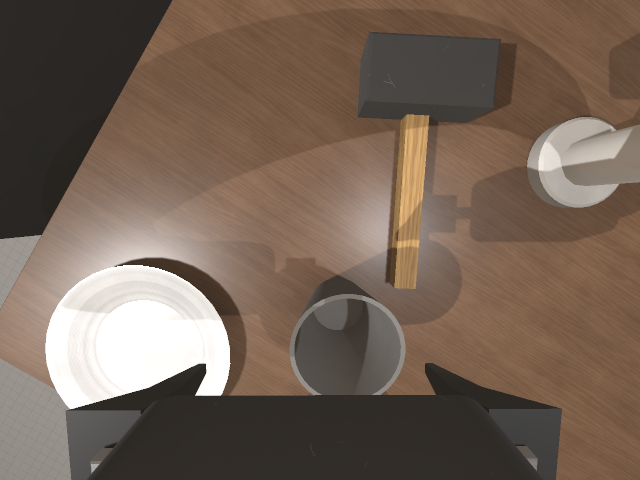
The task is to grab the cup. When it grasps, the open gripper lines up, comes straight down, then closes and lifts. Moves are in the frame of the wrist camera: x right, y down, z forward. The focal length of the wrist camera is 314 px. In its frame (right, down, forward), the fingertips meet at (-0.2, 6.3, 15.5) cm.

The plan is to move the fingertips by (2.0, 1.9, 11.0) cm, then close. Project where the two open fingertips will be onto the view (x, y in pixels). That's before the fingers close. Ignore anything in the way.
(277, 337) and (405, 336)

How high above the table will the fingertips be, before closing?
8.3 cm

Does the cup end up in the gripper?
Yes

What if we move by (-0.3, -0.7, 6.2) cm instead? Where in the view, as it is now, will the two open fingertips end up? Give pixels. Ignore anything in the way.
(234, 321) and (390, 321)

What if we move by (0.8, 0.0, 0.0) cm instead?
(222, 368) and (441, 367)
